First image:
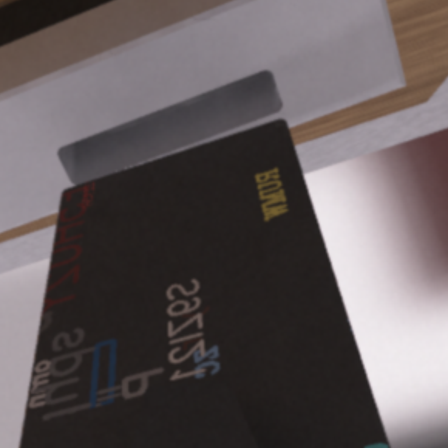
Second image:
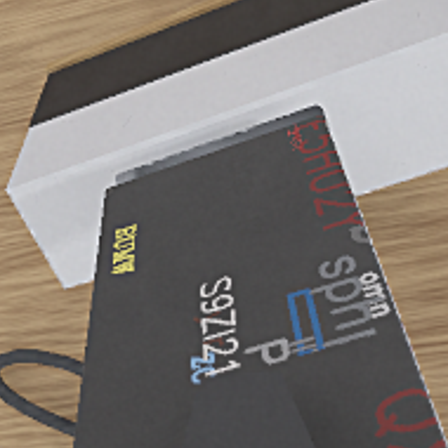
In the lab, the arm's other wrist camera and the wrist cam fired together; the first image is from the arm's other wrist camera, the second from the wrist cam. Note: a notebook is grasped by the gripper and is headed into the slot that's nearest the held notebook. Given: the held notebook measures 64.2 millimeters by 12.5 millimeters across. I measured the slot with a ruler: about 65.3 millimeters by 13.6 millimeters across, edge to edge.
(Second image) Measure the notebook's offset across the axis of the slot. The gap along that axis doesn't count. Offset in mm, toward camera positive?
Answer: 5.3 mm
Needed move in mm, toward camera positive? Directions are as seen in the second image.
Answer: -5.3 mm
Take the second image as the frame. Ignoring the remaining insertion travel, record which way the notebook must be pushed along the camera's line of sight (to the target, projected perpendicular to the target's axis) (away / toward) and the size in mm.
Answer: Away, 5.3 mm
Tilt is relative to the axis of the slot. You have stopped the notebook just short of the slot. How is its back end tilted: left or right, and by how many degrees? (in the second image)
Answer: Right, 2°
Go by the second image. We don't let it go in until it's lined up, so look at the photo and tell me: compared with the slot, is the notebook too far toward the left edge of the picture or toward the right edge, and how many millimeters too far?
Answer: Toward the left edge, 1.2 mm
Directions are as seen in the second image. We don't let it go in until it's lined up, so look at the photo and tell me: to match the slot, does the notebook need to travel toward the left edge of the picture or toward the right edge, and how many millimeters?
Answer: Toward the right edge, 1.2 mm
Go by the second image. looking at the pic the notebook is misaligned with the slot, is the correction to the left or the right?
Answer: to the right
